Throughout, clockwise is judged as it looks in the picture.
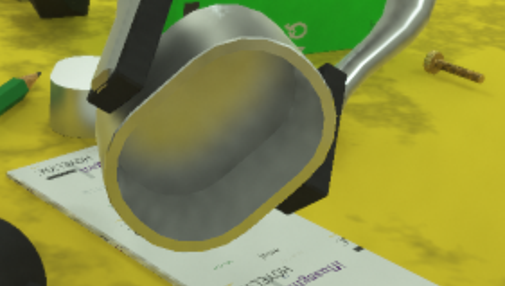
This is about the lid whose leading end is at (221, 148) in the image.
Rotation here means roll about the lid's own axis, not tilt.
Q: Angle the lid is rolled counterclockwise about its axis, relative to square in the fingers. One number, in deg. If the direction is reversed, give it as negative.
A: -15

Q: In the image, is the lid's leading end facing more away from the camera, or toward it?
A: Toward

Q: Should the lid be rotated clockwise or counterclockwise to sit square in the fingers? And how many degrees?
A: Counterclockwise, 15 degrees
